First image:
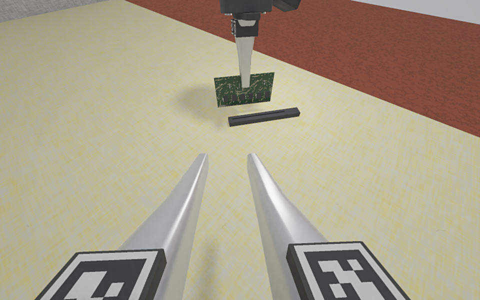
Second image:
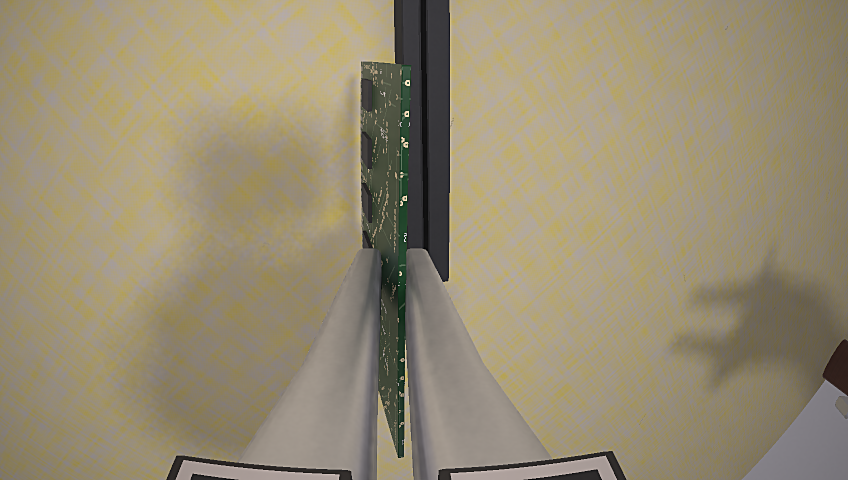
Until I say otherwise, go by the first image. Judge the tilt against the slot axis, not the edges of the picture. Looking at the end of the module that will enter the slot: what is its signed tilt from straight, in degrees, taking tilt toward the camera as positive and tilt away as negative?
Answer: 2.5°

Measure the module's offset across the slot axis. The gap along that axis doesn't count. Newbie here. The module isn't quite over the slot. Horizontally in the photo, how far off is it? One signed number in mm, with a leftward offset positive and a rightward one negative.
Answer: +26.8 mm

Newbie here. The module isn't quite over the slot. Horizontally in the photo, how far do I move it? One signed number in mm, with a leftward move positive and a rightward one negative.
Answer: -26.8 mm

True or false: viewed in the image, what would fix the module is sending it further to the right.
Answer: True

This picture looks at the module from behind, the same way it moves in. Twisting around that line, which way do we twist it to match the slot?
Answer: Counterclockwise.

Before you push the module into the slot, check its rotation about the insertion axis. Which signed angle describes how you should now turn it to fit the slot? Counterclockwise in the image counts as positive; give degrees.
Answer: +2.5°

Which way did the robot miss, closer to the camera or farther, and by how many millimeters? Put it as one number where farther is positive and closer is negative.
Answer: +15.0 mm
